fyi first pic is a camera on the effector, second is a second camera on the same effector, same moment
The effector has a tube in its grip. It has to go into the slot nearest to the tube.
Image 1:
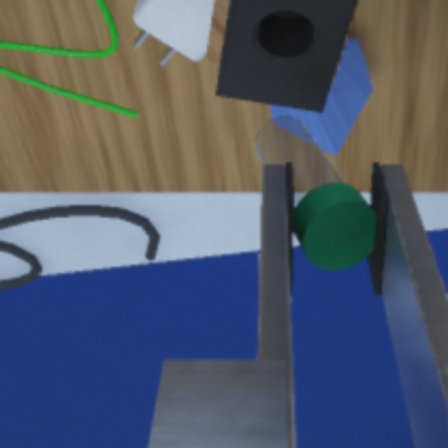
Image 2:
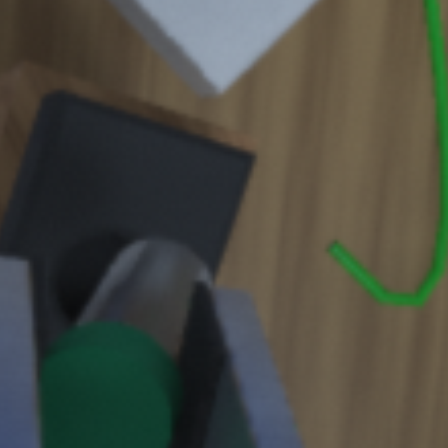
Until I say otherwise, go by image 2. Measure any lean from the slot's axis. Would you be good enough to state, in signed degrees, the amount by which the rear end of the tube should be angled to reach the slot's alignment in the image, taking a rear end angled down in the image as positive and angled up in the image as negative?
-14°
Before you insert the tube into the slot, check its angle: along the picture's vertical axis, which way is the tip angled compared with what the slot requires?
Up
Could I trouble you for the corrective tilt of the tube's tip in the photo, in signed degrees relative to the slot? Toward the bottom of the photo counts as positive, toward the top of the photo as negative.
+14°
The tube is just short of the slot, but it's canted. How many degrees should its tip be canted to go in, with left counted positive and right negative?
+20°
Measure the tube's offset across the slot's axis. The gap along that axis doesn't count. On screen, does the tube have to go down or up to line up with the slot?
Down
